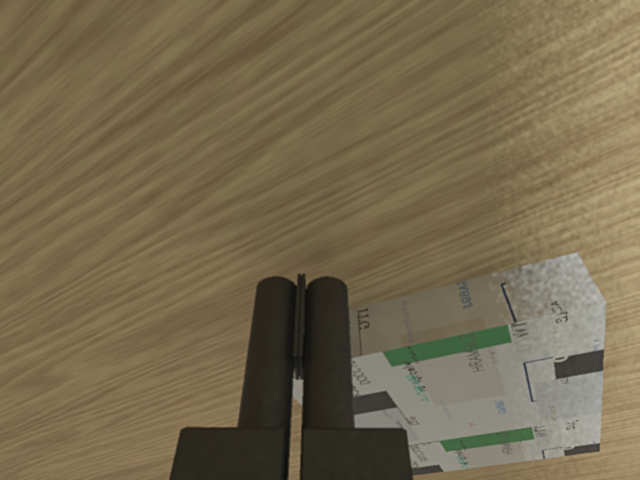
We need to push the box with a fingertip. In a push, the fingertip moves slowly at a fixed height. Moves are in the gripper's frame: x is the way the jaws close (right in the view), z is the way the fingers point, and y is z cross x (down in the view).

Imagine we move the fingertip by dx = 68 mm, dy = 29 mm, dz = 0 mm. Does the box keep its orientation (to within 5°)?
No
